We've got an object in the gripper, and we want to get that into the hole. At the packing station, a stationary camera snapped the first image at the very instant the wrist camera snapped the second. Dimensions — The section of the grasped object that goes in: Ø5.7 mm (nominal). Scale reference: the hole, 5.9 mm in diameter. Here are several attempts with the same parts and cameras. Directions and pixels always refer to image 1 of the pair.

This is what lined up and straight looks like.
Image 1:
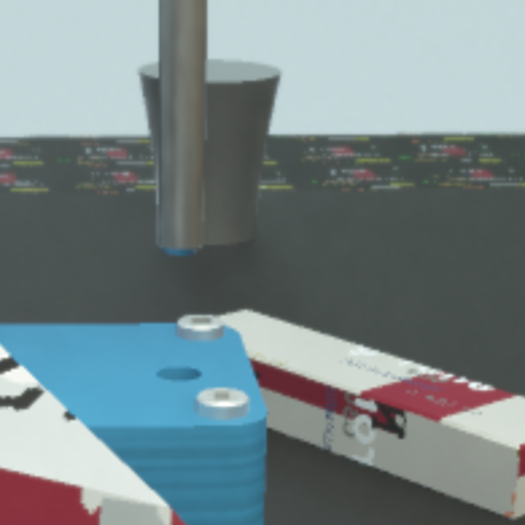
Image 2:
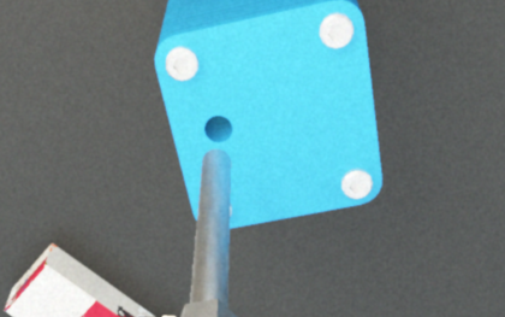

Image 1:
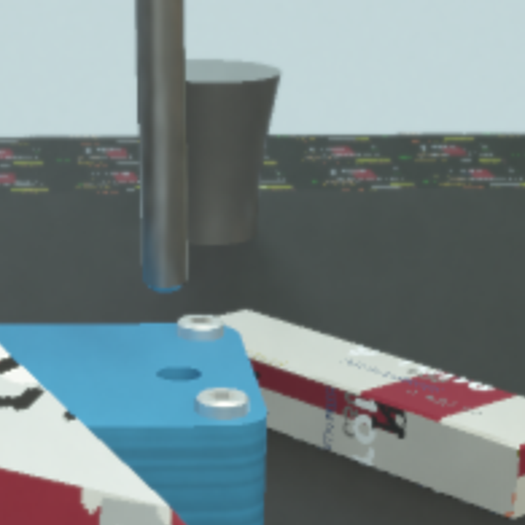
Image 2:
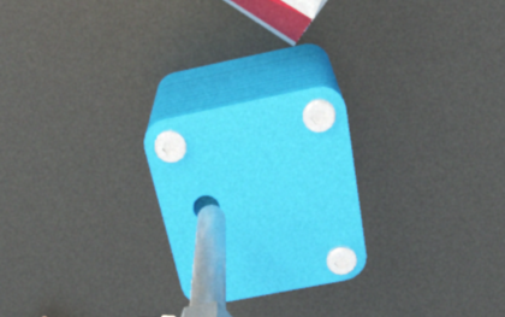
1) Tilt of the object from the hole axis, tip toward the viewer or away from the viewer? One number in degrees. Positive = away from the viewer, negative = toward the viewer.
7

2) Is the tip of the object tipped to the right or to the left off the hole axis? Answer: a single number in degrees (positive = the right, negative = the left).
2

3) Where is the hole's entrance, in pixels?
(179, 373)

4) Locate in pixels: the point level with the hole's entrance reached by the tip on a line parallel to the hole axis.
(164, 380)

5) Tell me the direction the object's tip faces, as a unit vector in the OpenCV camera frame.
[0.01, 0.81, 0.58]

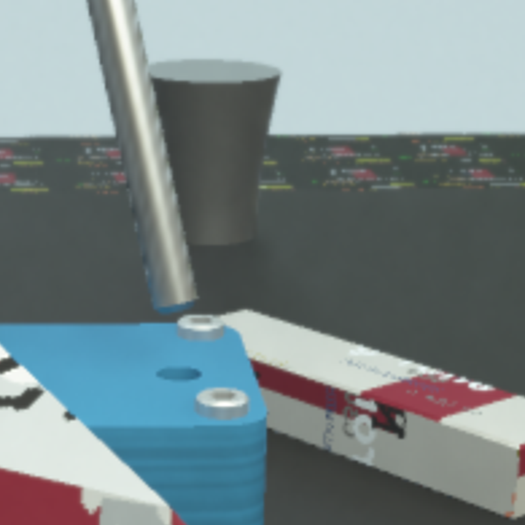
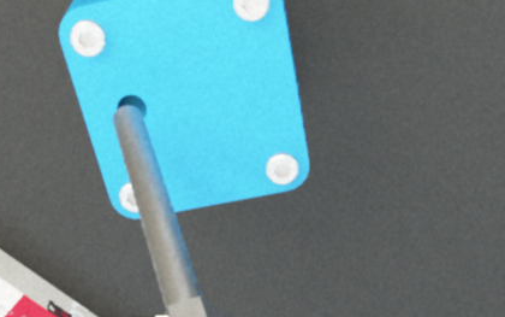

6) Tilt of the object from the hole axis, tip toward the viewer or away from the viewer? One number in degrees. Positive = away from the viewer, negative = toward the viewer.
-11

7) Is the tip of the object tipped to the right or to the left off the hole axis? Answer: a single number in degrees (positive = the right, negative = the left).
13

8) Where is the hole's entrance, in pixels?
(179, 373)

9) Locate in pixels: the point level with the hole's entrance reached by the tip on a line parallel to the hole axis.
(176, 378)

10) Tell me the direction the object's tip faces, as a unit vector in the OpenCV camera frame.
[0.21, 0.93, 0.29]
